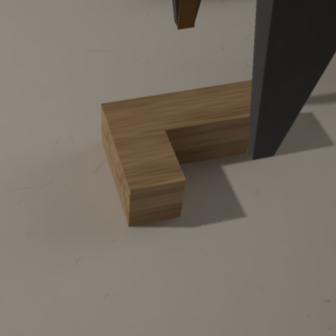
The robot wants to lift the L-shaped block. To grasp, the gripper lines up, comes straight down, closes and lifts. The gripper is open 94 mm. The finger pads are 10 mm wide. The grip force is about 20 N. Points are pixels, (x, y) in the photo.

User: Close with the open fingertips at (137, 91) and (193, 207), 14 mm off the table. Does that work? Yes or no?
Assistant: Yes
